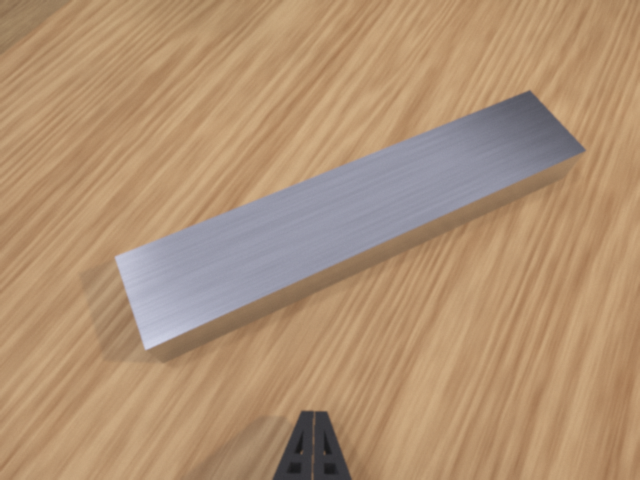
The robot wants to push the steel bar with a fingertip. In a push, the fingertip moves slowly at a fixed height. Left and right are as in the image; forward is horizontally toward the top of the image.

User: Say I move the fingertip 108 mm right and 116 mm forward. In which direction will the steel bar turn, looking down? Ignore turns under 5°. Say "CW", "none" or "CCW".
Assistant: CCW

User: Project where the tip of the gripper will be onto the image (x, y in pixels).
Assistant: (580, 117)
